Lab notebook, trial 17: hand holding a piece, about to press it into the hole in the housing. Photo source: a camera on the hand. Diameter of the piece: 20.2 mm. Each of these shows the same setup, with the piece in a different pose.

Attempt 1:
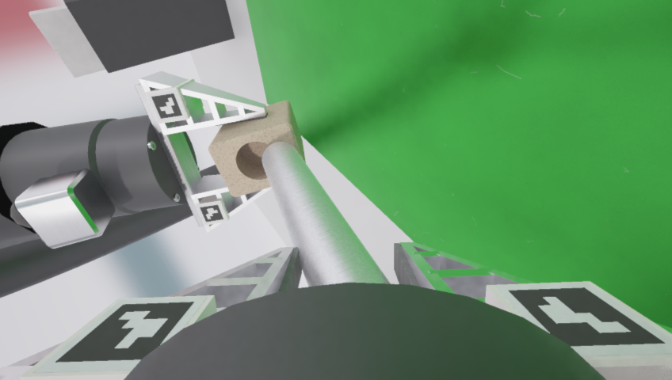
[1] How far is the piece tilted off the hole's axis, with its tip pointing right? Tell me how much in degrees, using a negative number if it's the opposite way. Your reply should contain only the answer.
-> -11
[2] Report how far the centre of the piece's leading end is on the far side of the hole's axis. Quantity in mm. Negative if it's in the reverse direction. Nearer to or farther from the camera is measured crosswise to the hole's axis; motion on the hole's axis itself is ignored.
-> -4
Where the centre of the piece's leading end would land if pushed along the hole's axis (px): (280, 156)
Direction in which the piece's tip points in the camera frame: [-0.35, -0.45, 0.82]

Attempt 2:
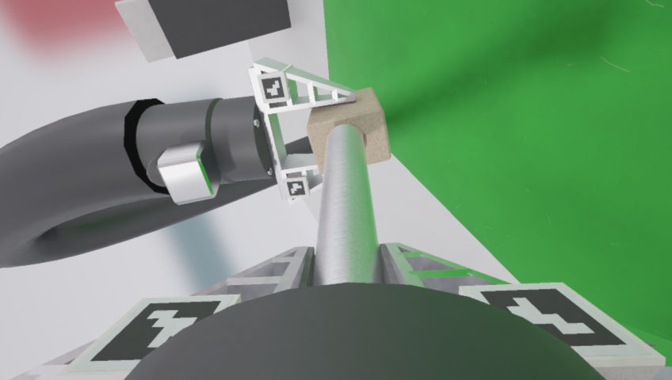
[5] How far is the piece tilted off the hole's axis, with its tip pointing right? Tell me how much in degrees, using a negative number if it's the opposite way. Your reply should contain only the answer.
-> 1
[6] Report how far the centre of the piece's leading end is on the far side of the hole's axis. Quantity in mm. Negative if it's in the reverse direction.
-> -6
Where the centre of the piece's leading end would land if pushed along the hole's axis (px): (344, 132)
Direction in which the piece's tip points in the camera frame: [0.02, -0.56, 0.83]

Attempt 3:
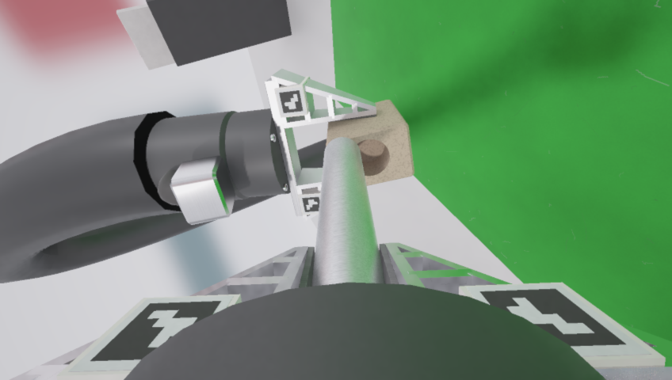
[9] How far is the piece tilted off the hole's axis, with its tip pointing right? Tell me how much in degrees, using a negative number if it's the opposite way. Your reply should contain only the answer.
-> 0
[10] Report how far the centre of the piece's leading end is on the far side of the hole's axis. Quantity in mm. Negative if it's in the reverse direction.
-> -6
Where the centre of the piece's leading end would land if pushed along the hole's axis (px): (342, 152)
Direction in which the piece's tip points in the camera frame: [0.00, -0.48, 0.87]

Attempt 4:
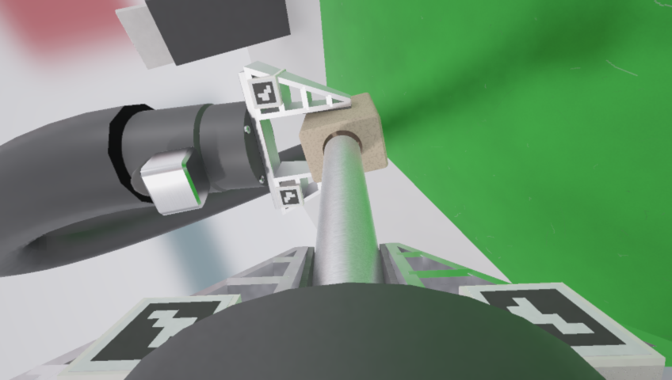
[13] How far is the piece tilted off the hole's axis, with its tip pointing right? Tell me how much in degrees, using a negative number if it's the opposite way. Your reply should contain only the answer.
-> 0
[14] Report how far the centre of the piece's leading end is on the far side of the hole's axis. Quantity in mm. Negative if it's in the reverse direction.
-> 0
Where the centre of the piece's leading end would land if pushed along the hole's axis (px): (342, 149)
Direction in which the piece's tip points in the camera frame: [0.00, -0.50, 0.87]

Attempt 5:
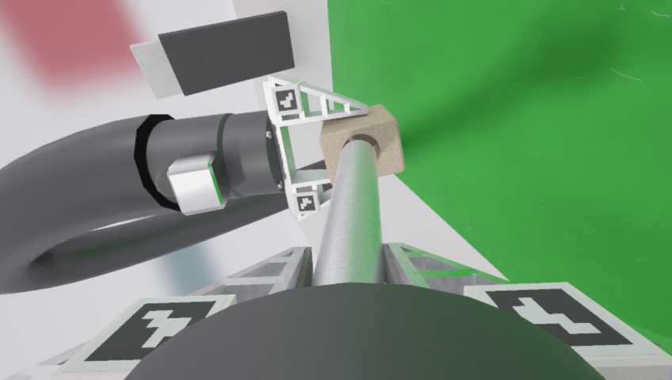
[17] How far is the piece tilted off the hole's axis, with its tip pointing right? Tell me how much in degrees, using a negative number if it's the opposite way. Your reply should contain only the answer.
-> 6
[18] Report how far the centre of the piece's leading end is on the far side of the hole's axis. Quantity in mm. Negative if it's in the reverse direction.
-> -1
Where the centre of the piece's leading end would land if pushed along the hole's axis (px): (357, 152)
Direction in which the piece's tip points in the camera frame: [0.10, -0.46, 0.88]

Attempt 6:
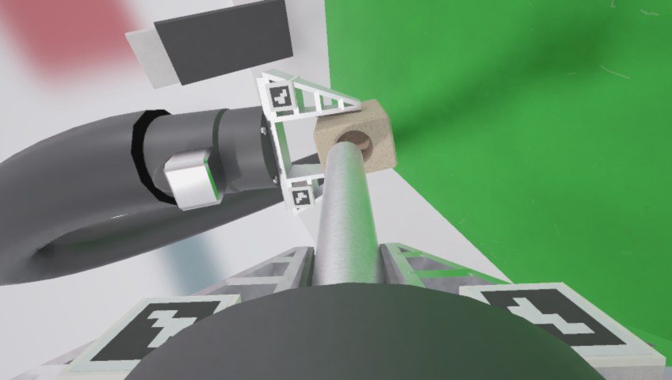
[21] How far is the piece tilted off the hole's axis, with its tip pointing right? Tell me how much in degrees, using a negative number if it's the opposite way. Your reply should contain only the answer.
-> 1
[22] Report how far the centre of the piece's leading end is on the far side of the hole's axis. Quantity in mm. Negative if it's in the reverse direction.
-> 1
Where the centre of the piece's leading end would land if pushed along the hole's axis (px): (344, 150)
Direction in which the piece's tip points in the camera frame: [0.02, -0.46, 0.89]

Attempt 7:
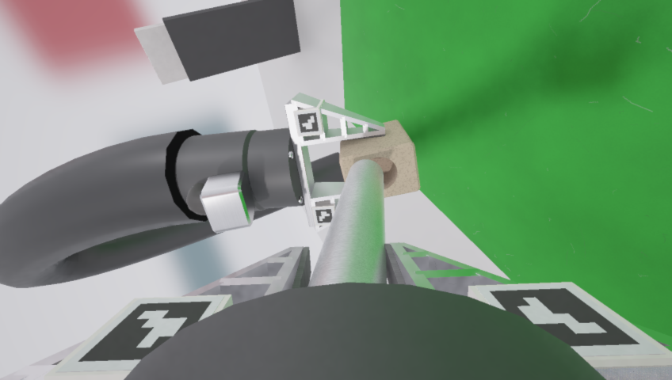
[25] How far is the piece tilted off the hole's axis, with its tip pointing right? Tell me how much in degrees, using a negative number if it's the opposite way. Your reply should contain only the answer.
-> 5
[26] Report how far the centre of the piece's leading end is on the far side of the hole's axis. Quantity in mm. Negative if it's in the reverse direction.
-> -7
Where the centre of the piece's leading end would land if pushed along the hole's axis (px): (364, 166)
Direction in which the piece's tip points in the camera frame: [0.14, -0.34, 0.93]

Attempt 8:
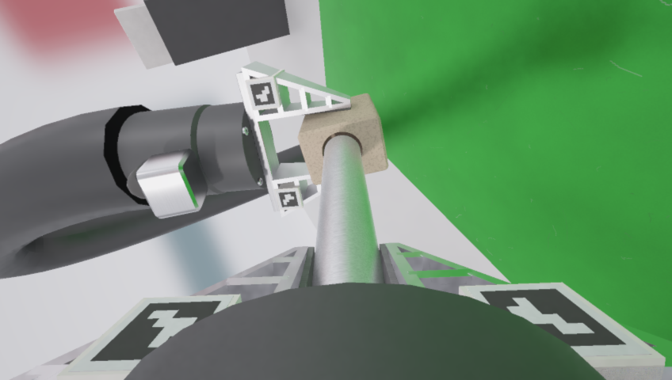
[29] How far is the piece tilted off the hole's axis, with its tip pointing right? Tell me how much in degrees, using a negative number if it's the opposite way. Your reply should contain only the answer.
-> 0
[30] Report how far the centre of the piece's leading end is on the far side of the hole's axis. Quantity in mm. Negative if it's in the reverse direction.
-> 0
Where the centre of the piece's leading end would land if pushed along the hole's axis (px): (342, 151)
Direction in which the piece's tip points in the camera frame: [0.00, -0.50, 0.87]
